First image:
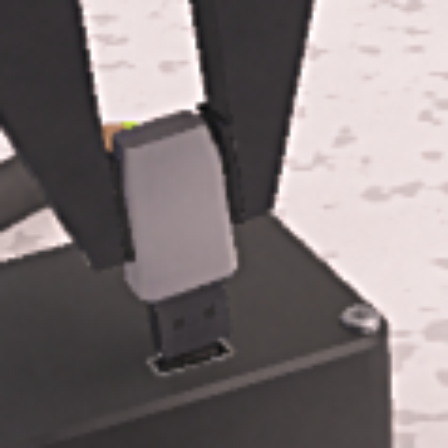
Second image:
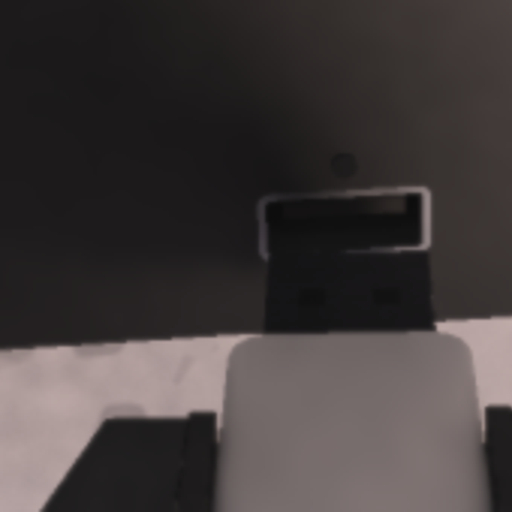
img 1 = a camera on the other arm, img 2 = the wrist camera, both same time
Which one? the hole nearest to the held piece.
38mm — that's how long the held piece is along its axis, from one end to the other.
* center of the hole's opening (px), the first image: (190, 357)
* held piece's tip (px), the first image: (193, 342)
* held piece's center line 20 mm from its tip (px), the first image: (175, 232)
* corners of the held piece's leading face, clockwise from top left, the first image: (153, 348), (222, 323), (233, 336), (164, 361)
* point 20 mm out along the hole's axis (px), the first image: (180, 245)
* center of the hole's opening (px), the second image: (345, 223)
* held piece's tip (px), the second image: (349, 275)
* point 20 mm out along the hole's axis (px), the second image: (369, 399)
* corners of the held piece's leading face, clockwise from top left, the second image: (268, 251), (428, 248), (428, 299), (270, 302)
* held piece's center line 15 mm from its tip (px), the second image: (351, 414)
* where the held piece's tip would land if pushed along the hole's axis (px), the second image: (345, 246)
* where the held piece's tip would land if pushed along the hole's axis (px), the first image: (195, 362)
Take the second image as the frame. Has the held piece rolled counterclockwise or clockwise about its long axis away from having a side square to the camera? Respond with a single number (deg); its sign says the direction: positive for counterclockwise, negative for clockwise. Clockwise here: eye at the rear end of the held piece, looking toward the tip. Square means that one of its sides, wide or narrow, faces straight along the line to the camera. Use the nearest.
0
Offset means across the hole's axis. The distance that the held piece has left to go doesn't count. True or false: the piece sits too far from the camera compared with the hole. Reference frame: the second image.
True
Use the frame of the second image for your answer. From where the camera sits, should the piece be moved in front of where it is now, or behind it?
in front
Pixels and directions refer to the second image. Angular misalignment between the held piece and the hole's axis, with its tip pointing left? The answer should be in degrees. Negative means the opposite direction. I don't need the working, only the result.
-4
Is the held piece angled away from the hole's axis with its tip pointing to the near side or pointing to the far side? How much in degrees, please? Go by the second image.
0 degrees
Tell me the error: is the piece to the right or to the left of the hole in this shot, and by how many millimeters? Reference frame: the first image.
To the right, 0.7 millimeters
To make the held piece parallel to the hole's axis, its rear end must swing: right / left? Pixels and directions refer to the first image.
right
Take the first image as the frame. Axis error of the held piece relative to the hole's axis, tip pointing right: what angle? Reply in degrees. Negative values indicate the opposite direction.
+4
